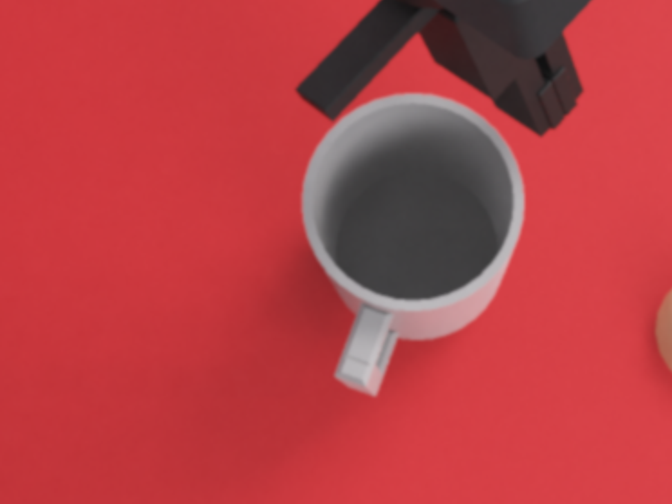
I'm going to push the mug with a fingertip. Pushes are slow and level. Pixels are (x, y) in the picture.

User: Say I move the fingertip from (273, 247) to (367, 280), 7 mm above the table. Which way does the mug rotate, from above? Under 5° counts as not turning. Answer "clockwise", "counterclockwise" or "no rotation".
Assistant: counterclockwise
